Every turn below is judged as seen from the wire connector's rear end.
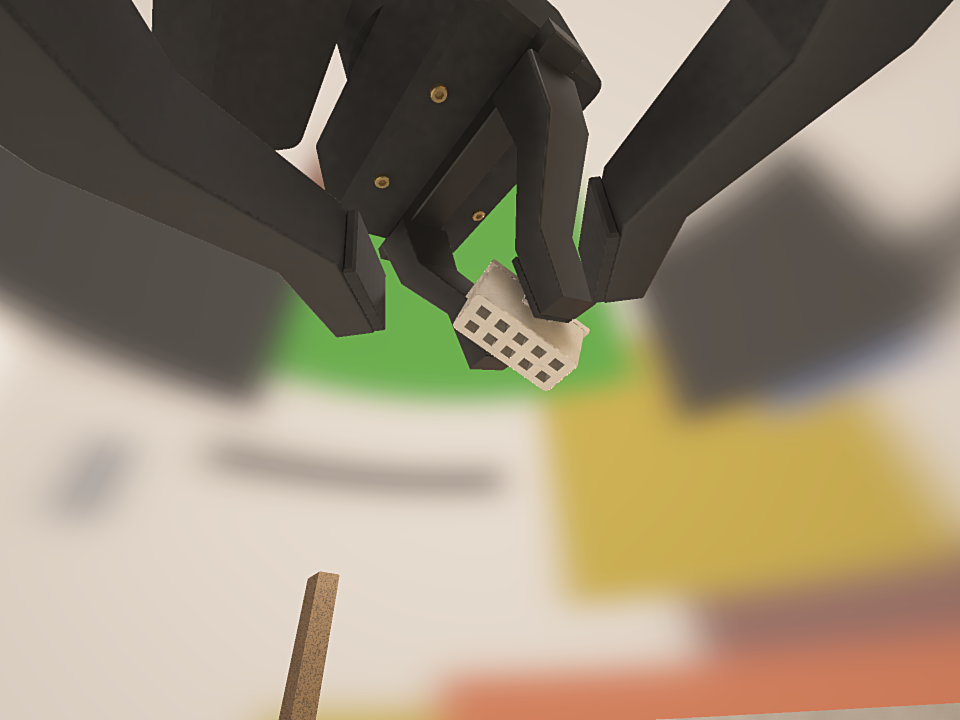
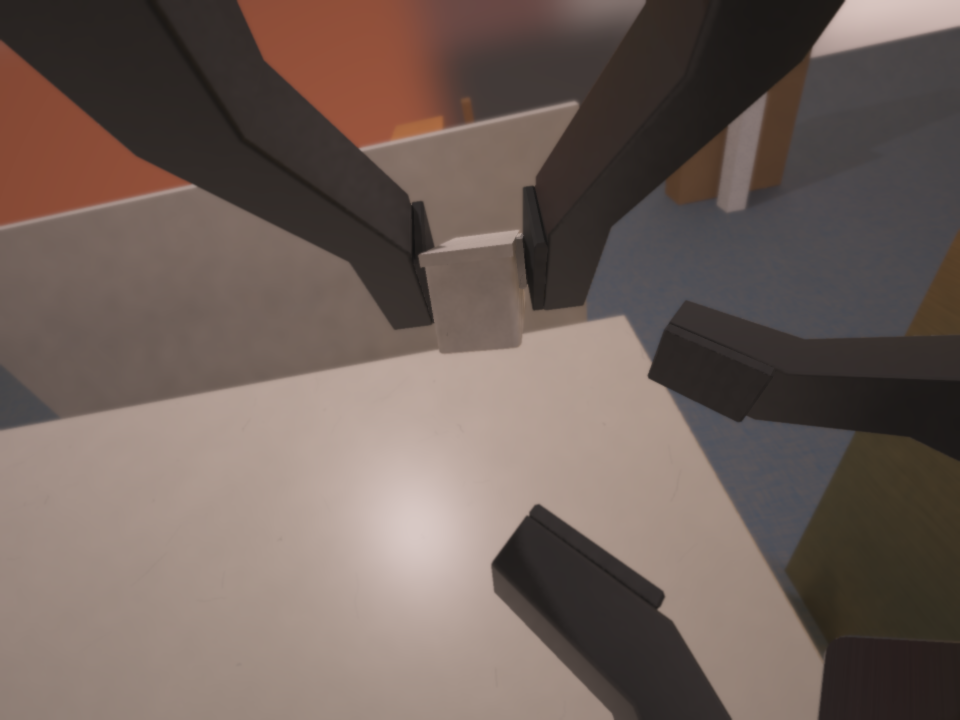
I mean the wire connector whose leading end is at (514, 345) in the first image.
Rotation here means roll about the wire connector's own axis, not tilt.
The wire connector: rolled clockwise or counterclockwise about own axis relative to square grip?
clockwise
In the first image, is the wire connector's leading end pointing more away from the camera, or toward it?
toward
